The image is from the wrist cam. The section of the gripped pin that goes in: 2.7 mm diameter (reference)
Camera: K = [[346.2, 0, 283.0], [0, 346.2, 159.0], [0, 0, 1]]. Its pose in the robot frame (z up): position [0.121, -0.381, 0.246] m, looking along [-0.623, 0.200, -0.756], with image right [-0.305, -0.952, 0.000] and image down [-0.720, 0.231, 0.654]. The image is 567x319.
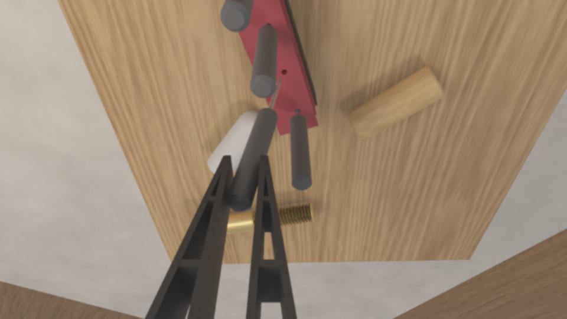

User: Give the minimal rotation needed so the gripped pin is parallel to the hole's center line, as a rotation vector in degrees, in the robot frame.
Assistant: [11, 1, 0]
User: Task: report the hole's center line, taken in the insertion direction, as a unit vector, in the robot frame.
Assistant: [0.00, 0.00, -1.00]
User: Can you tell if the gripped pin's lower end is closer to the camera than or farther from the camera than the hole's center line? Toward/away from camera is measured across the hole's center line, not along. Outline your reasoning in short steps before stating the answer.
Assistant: Tip at [281, 77], hole at [284, 72]
Gap along the axis ≈ 11.6 mm
Pushed straight in, it lands at [281, 68]
Its miss has a component of 3.9 px closer to the camera
Scale that way ≈ 1.49 px/mm
Offset = 3.9 / 1.49 = 2.6 mm
Final answer: closer
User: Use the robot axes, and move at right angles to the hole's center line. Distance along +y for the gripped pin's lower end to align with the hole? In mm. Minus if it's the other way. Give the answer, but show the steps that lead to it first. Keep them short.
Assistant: Move right ≈ 1.9 mm, along [-0.31, -0.95, 0.00]
Move farther from the camera ≈ 2.6 mm, along [-0.95, 0.31, 0.00]
y: 1.9 × -0.95 + 2.6 × 0.31 = -1.0 mm
Final answer: -1.0
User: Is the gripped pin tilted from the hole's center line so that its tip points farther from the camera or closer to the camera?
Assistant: closer
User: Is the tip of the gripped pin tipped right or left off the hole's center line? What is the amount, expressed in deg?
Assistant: 10° right
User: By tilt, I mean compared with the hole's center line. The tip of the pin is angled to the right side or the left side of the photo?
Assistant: It is angled to the right side.
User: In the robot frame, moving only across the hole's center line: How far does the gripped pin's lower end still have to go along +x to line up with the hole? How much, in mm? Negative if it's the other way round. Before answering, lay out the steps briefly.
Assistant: Move right ≈ 1.9 mm, along [-0.31, -0.95, 0.00]
Move farther from the camera ≈ 2.6 mm, along [-0.95, 0.31, 0.00]
x: 1.9 × -0.31 + 2.6 × -0.95 = -3.1 mm
Final answer: -3.1
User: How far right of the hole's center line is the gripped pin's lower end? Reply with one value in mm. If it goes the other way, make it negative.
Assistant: -1.9
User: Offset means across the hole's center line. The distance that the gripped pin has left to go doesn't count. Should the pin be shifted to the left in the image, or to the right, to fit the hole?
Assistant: It should be shifted to the right.
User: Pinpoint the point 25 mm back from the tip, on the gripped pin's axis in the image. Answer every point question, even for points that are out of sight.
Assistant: [272, 101]
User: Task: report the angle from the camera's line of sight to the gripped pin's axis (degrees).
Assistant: 34
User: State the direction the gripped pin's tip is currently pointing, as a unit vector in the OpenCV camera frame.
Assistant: [0.18, -0.70, 0.69]
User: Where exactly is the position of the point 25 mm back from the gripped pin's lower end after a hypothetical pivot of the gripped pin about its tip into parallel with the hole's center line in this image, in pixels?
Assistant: [280, 99]
